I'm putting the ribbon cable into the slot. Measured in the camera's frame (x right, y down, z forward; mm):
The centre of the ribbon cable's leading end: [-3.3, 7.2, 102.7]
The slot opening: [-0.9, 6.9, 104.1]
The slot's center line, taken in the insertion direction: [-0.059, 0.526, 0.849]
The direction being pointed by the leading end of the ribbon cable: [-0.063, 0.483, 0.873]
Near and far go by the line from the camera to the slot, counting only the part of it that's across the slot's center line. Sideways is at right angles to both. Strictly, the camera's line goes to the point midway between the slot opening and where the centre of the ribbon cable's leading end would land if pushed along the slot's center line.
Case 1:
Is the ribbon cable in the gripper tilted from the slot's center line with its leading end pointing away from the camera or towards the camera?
Away

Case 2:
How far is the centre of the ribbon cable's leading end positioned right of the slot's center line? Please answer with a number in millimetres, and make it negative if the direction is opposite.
-2.4

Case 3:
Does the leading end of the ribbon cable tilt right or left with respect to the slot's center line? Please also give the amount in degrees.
0°

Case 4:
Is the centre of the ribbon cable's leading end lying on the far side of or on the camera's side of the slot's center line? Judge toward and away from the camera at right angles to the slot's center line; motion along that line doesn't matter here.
Camera's side
